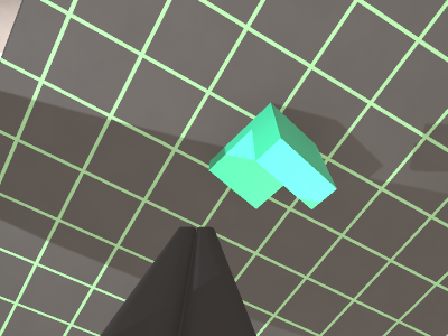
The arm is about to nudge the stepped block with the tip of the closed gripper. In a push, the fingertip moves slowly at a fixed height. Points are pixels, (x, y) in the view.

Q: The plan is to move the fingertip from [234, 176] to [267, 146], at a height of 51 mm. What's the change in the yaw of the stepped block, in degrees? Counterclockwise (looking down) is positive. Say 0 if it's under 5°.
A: -29
